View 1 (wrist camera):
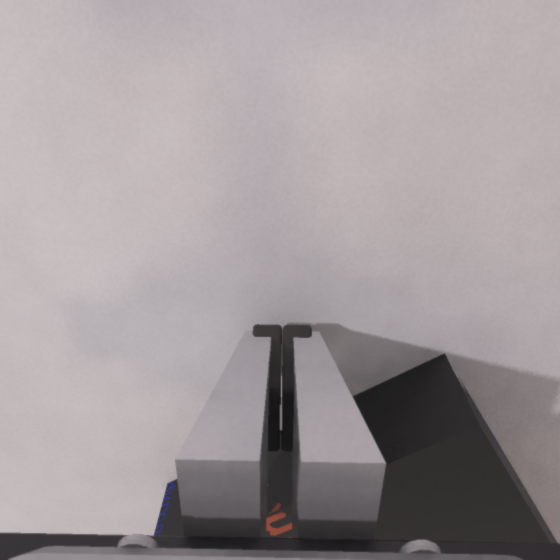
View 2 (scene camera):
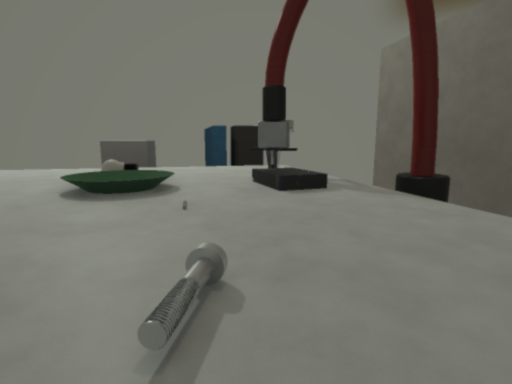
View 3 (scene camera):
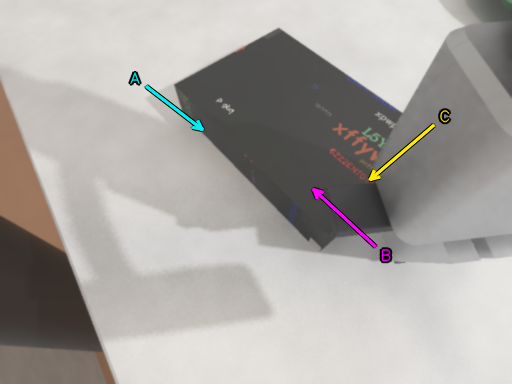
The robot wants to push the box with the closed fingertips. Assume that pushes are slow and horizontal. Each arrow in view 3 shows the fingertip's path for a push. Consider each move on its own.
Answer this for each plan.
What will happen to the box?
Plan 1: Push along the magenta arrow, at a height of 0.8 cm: It slides, and turns clockwise by about 10° (seen from above).
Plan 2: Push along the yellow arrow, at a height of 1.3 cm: It slides, and turns clockwise by about 30° (seen from above).
